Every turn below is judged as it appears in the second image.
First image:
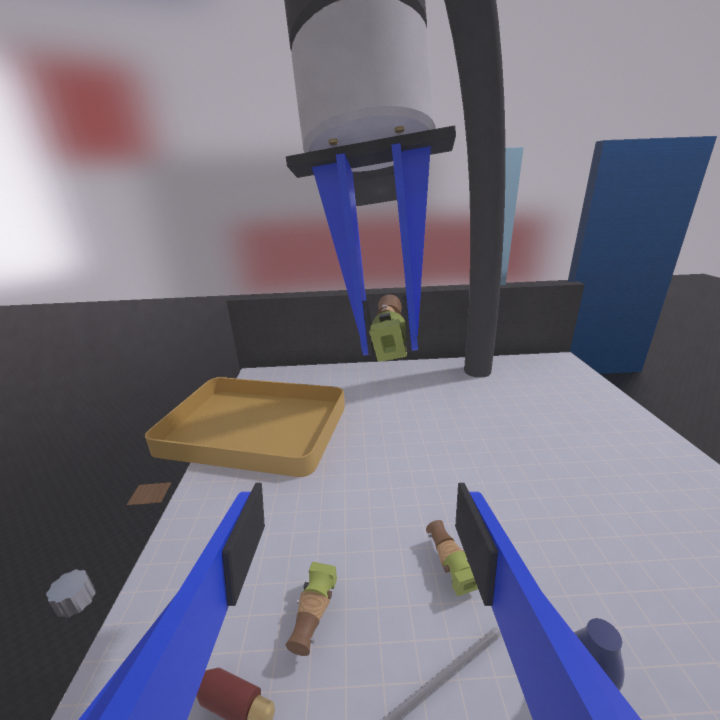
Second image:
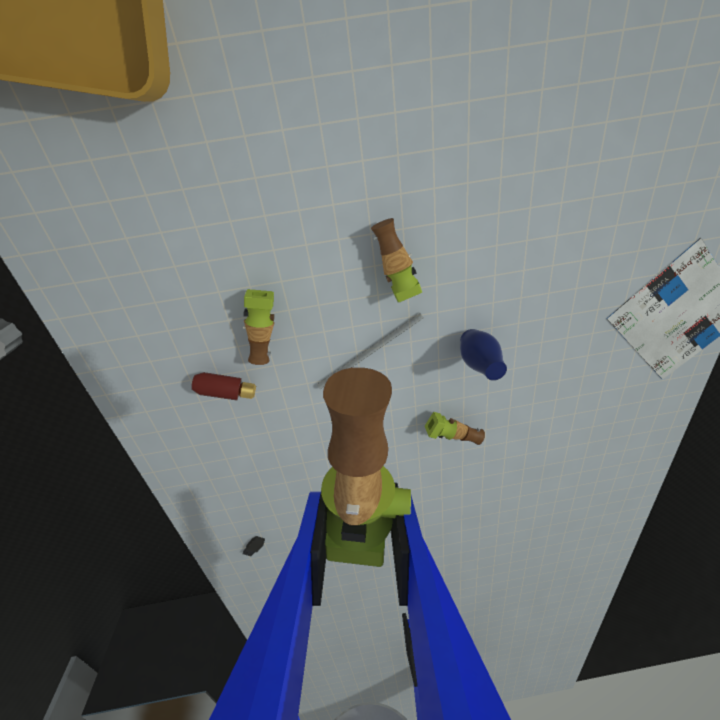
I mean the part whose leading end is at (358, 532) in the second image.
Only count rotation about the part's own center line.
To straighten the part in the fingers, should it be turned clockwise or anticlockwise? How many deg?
Anticlockwise, 7 degrees
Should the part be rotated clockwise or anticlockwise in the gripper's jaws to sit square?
Anticlockwise
